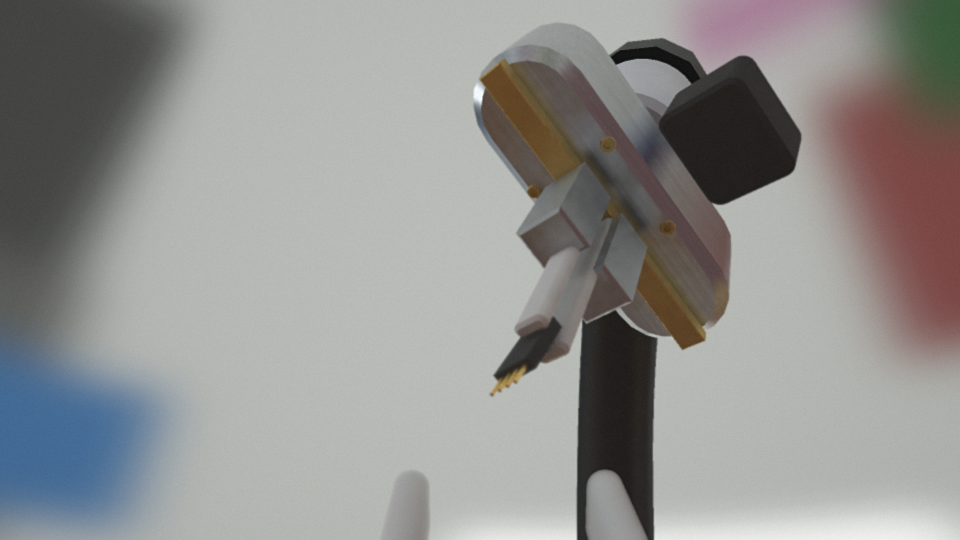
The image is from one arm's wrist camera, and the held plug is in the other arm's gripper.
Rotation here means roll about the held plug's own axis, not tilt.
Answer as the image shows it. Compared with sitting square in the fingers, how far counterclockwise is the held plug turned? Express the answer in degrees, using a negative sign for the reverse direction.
+5

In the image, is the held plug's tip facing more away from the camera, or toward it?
toward

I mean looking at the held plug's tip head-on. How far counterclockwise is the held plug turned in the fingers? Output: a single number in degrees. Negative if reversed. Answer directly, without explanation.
+5
